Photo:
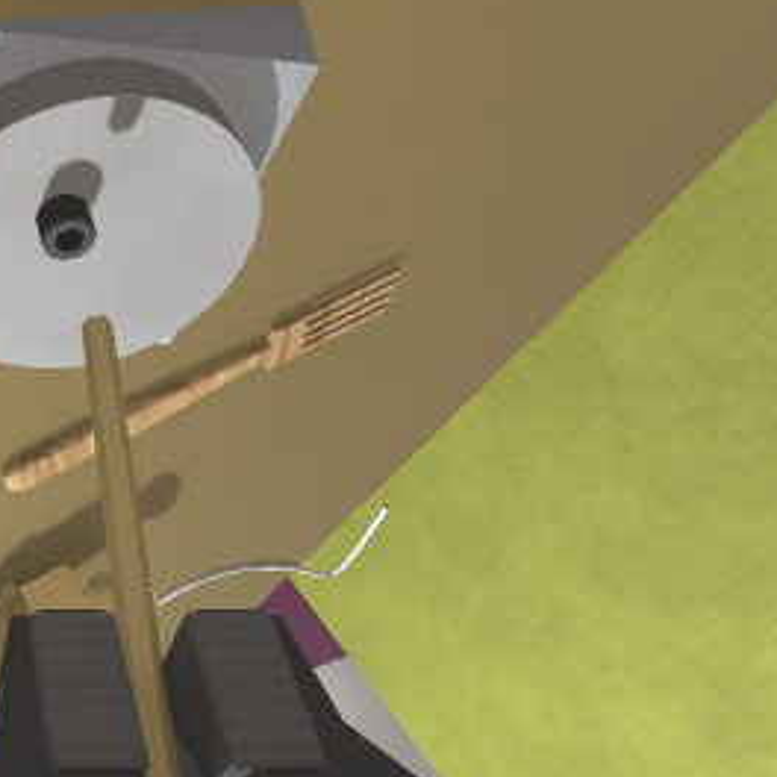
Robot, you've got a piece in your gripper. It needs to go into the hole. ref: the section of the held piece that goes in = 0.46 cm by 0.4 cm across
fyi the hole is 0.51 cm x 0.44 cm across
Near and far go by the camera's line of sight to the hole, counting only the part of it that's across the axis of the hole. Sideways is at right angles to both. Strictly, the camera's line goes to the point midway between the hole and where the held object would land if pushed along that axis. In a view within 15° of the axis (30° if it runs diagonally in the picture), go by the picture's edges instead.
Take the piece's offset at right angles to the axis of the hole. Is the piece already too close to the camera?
No
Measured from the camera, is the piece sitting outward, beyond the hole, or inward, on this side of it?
Outward
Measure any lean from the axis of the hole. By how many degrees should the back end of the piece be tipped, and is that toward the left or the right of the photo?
6.6°, toward the right.
